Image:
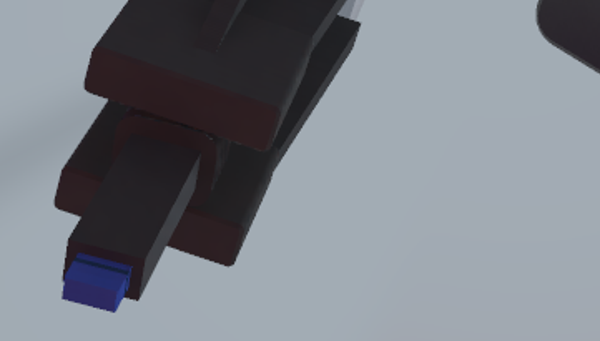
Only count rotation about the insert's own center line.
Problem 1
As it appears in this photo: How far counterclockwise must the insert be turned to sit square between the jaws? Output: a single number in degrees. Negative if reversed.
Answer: -5.1

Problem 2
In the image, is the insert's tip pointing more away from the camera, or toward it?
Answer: Toward

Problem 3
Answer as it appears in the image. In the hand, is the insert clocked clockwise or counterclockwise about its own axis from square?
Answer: Counterclockwise

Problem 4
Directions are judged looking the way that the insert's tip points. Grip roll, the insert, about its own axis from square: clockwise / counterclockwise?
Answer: Clockwise
